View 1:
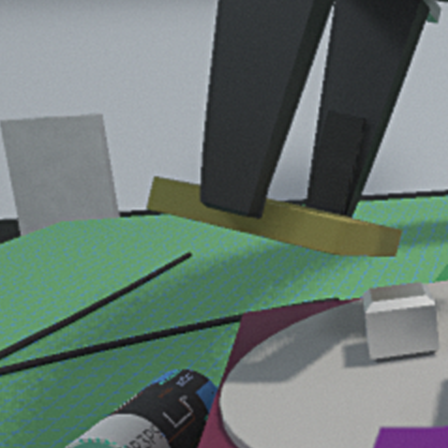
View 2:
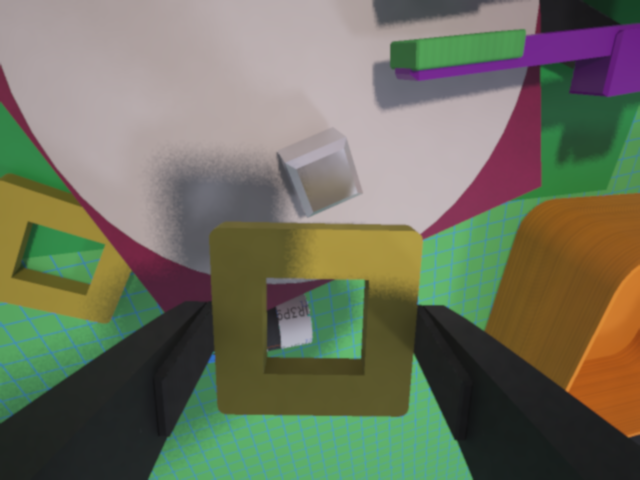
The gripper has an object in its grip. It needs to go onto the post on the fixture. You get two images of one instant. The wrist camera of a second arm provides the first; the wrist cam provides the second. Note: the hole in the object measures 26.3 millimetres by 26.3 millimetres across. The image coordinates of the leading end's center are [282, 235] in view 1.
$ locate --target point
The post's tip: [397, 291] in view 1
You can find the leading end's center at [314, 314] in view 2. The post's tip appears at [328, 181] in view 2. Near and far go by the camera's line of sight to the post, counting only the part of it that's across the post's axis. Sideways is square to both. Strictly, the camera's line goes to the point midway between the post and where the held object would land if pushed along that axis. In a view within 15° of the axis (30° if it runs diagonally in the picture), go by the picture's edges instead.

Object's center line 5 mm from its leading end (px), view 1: [286, 217]
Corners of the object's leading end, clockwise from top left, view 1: [141, 207], [241, 219], [398, 257], [336, 255]
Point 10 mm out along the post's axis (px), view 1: [393, 254]
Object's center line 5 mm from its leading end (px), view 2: [314, 322]
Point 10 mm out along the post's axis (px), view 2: [339, 194]
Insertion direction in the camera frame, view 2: [-0.26, -0.46, 0.85]
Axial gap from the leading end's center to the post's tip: 14.8 mm
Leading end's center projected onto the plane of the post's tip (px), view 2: [302, 284]
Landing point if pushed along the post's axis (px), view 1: [289, 287]

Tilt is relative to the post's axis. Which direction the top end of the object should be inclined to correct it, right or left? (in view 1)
It should be inclined to the left.

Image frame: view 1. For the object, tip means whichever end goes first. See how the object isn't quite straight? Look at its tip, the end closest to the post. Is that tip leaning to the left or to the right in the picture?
Left

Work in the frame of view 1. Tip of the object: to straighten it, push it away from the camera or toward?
Away

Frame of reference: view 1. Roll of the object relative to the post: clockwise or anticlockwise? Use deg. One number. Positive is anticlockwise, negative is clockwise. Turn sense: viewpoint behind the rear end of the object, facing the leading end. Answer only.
-22

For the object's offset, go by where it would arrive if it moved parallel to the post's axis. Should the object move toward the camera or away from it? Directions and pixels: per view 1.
toward

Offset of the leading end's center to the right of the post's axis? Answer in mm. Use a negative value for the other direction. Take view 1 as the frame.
-27.9

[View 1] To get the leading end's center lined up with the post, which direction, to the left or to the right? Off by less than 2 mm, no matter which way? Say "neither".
Right

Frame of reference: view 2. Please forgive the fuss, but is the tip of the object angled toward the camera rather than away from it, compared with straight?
No
